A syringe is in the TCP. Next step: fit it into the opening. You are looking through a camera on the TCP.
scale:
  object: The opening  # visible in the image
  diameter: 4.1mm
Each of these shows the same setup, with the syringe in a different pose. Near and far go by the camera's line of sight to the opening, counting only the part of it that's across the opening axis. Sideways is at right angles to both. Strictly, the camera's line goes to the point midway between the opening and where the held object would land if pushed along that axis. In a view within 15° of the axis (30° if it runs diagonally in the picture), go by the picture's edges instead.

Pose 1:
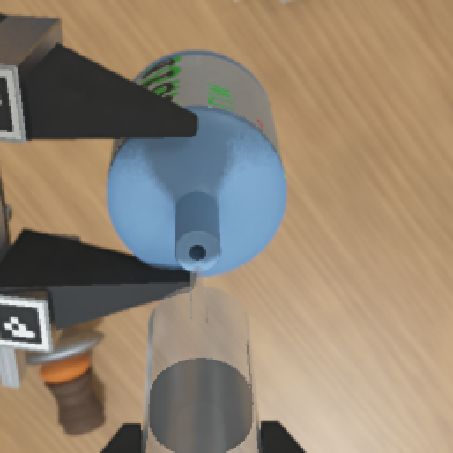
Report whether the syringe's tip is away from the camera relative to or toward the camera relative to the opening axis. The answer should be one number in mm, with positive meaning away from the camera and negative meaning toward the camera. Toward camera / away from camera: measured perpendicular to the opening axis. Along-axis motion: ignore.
0.0

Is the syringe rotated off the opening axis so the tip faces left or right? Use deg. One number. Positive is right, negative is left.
0

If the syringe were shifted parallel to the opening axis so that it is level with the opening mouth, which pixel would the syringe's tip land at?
(197, 252)

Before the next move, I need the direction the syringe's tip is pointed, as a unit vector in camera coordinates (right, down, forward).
[-0.01, -0.67, 0.75]

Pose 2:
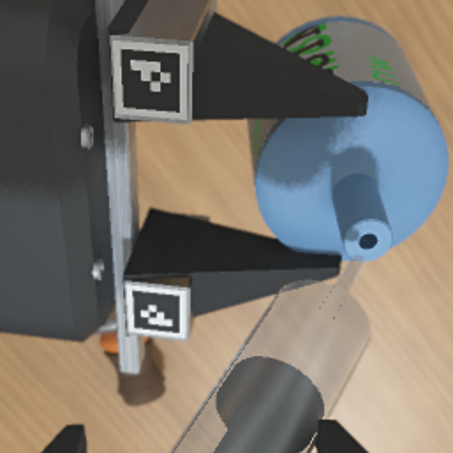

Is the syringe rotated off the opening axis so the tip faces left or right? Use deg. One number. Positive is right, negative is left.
28

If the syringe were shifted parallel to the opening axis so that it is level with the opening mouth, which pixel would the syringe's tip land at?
(354, 242)

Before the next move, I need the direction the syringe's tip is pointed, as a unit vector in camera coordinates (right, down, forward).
[0.46, -0.68, 0.57]
